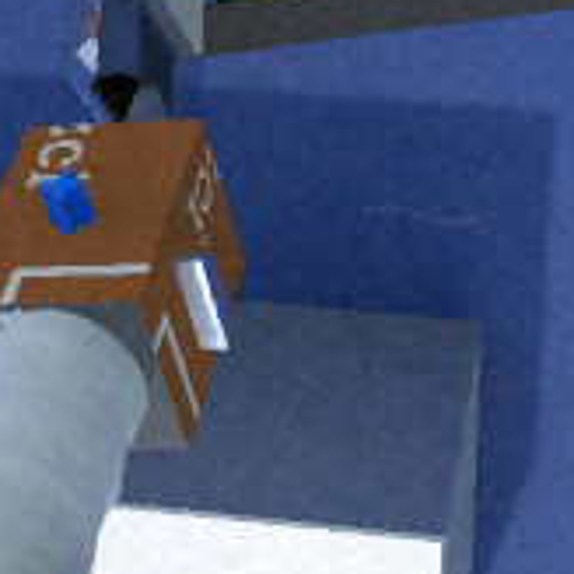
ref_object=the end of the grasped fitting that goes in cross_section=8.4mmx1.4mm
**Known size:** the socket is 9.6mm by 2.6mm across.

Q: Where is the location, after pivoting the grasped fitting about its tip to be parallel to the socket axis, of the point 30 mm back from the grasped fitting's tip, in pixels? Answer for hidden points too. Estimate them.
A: [150, 530]
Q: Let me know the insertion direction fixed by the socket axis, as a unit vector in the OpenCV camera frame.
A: [-0.01, -0.82, 0.57]
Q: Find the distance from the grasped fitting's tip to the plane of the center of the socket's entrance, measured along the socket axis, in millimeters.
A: 1.4 mm
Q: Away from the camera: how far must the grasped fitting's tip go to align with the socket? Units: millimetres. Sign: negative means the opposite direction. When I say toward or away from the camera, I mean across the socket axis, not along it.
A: 0.2
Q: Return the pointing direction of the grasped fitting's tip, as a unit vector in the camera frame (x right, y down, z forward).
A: [0.19, -0.63, 0.75]
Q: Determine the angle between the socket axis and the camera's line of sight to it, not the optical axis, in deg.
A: 55°
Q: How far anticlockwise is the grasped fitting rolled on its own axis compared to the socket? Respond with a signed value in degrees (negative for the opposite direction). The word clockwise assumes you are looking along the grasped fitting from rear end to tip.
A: -4
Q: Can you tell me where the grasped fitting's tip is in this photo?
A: [162, 131]
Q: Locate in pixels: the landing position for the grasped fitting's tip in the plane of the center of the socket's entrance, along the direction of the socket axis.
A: [162, 114]
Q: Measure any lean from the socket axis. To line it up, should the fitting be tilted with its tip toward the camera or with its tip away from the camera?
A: Tilt it 15° with its tip toward the camera.
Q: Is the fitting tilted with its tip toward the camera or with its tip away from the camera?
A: It's tilted 15° with its tip away from the camera.
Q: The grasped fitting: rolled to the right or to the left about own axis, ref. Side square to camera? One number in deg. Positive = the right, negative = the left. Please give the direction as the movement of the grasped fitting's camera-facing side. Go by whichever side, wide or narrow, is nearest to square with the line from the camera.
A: -30
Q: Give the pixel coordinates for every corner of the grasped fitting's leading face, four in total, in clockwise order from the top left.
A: [138, 87], [157, 86], [184, 174], [166, 175]
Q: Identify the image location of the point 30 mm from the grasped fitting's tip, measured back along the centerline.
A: [43, 449]
